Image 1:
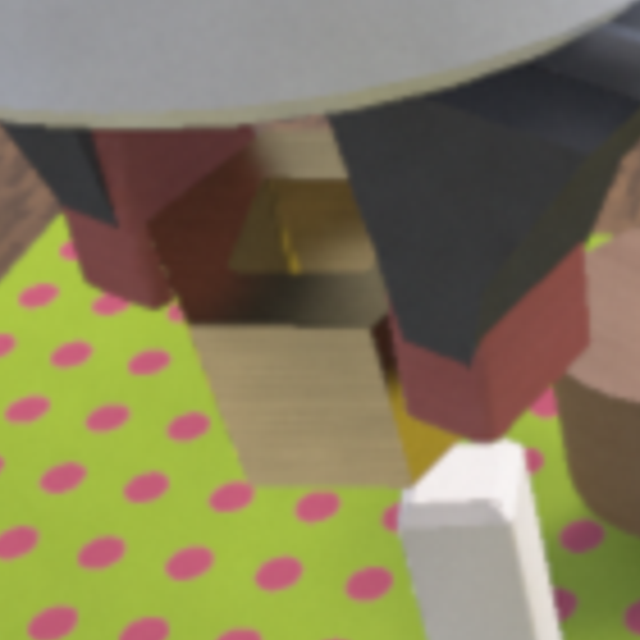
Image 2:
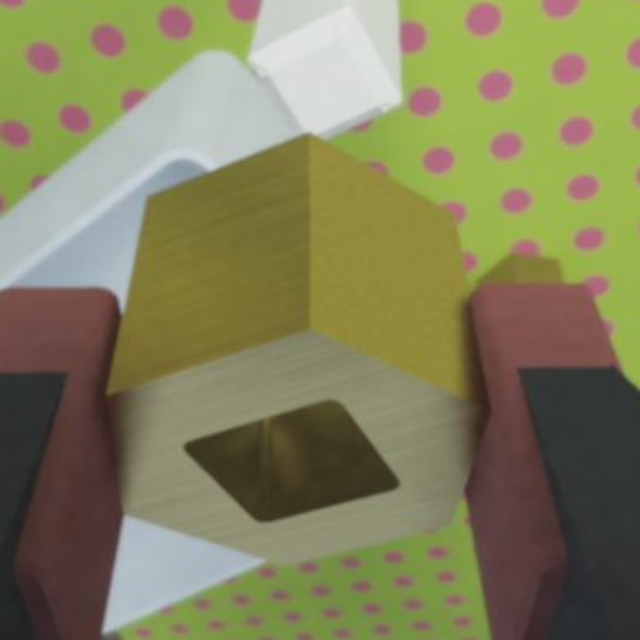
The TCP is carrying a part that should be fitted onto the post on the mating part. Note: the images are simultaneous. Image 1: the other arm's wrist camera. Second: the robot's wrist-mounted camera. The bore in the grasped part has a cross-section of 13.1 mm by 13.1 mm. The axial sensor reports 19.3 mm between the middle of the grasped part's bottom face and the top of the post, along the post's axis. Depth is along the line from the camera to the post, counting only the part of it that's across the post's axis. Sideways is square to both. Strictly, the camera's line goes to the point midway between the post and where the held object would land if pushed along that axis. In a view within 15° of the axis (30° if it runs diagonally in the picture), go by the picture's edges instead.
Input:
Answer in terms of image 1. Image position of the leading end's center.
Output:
(362, 385)
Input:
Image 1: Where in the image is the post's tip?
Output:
(458, 472)
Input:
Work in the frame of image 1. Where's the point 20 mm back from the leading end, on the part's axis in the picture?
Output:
(320, 241)
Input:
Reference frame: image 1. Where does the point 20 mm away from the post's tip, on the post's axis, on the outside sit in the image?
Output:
(426, 335)
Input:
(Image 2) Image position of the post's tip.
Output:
(324, 89)
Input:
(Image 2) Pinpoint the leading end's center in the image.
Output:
(296, 266)
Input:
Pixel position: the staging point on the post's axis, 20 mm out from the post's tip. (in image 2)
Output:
(313, 196)
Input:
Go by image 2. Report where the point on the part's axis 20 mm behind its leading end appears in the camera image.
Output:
(295, 441)
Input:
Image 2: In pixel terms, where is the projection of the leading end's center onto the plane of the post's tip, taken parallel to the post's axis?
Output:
(309, 158)
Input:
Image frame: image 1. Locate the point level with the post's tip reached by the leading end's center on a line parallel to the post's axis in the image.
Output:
(398, 518)
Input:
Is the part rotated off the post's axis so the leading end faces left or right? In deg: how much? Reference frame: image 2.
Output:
Left, 4.1 degrees
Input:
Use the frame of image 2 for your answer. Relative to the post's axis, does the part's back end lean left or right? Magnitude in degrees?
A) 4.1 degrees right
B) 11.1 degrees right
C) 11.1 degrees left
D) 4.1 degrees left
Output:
A
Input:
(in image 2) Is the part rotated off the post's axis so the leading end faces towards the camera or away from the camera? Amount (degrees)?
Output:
Towards, 4.3 degrees
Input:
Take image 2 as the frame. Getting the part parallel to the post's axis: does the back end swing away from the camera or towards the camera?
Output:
Towards
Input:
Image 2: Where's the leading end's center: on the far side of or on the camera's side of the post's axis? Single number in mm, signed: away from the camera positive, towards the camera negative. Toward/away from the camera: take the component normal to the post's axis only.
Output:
9
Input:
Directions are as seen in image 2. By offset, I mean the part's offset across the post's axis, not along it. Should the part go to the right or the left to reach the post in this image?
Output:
The right
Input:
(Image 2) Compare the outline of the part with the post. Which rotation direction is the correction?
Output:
Counterclockwise
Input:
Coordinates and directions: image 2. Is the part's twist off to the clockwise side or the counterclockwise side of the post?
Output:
clockwise
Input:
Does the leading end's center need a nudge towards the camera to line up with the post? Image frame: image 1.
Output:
No
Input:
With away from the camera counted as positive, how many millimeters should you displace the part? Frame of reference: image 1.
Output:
5 mm
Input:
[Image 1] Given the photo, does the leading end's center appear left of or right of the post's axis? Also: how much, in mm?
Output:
Left, 7 mm
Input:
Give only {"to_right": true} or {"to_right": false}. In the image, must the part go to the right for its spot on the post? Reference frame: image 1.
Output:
{"to_right": true}
